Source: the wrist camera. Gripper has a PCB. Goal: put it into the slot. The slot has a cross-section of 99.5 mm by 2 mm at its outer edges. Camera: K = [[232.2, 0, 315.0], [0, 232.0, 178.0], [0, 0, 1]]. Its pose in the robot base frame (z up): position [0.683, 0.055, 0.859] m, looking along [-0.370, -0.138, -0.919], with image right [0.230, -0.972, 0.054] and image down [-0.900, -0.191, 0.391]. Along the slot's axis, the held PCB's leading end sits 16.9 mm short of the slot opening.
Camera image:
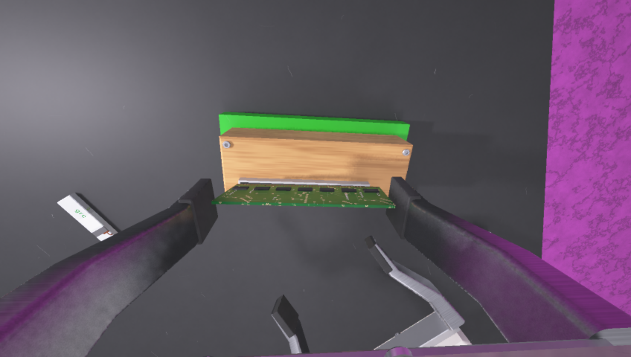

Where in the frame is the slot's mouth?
(305, 185)

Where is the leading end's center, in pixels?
(307, 186)

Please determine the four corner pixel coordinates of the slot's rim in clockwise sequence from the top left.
(243, 182), (365, 186), (365, 188), (243, 184)

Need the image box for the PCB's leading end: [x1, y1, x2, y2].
[240, 183, 375, 188]

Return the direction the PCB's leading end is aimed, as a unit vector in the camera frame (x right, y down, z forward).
[0.04, -0.23, 0.97]

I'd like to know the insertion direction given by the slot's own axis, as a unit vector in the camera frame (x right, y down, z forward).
[-0.05, -0.39, 0.92]

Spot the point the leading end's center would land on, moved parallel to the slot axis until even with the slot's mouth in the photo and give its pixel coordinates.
(306, 176)

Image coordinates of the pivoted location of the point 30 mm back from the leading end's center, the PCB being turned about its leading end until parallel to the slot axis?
(308, 208)

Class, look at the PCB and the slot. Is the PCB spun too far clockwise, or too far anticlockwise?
anticlockwise

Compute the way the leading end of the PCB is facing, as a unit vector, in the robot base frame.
[-0.15, -0.13, -0.98]

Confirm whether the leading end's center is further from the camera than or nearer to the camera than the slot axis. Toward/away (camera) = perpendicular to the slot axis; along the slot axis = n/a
Nearer

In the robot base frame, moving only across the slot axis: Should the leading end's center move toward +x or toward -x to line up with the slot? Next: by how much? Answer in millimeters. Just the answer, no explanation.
-x, 7 mm

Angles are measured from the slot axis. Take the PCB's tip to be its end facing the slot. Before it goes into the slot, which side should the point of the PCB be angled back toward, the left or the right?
It should be angled back toward the left.

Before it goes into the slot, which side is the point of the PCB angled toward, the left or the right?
It's angled toward the right.

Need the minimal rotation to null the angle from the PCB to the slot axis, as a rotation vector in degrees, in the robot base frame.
[8, -9, 0]

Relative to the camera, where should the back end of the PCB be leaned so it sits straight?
Away from the camera

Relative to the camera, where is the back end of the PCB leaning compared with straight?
Toward the camera
